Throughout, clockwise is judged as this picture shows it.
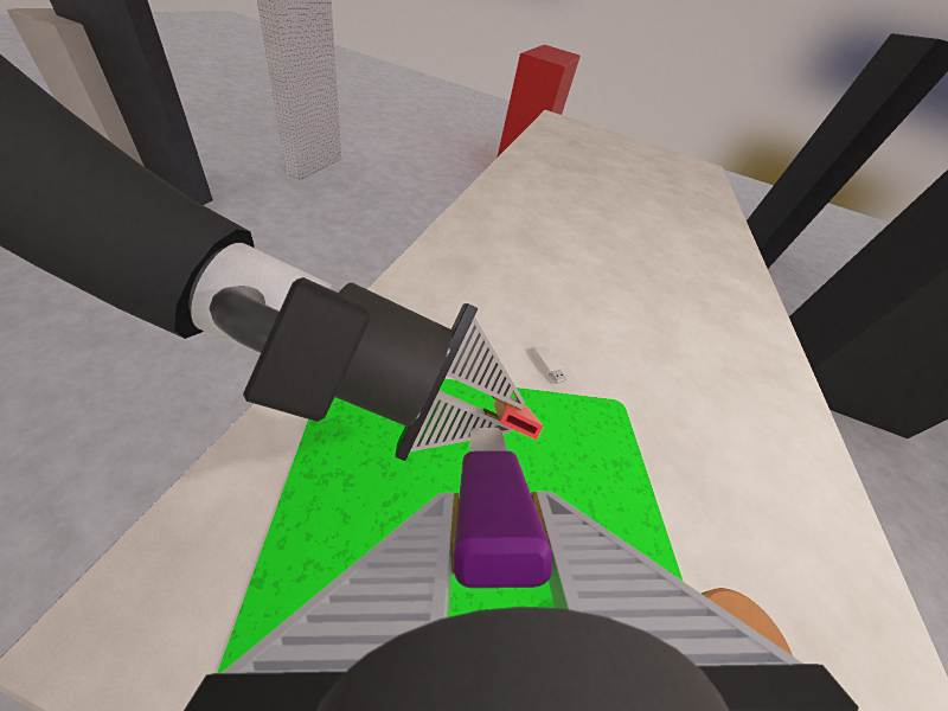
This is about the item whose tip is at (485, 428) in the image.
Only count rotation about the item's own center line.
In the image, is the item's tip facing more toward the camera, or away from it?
Away

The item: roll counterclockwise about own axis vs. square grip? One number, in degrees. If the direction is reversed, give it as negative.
0
